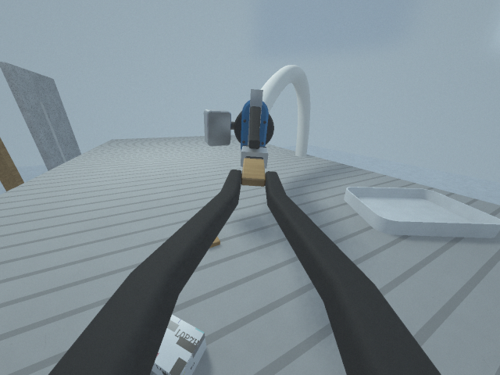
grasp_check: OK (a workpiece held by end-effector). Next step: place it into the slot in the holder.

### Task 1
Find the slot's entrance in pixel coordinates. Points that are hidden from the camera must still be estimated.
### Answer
(254, 160)
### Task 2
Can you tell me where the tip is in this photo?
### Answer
(253, 161)
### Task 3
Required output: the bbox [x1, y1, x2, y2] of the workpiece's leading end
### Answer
[244, 158, 263, 164]
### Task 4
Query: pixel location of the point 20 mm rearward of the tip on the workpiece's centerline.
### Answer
(253, 174)
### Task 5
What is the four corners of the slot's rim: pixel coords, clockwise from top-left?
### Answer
(245, 156), (263, 157), (262, 164), (245, 163)
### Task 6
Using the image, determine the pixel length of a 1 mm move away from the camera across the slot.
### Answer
1.0
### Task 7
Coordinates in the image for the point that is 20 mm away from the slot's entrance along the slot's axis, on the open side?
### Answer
(254, 168)
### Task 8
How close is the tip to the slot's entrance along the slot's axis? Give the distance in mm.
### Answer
Can't tell exactly from this far: probably 15 to 33 mm. A closer look would settle it.
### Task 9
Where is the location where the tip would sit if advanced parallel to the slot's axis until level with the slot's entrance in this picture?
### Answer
(253, 153)
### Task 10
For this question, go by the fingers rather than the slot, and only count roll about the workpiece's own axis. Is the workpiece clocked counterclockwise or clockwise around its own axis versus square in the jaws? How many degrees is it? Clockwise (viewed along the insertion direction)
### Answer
1° clockwise
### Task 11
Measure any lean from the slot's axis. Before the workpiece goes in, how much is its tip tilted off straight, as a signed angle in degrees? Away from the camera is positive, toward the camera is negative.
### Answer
-8°
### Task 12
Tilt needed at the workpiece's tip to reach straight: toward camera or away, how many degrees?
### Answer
Away, 8°
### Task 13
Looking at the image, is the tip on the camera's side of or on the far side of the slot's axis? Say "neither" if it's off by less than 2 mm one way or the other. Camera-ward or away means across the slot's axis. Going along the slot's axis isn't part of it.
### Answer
Camera's side
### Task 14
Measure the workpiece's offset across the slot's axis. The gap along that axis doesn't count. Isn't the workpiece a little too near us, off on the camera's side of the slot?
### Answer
Yes
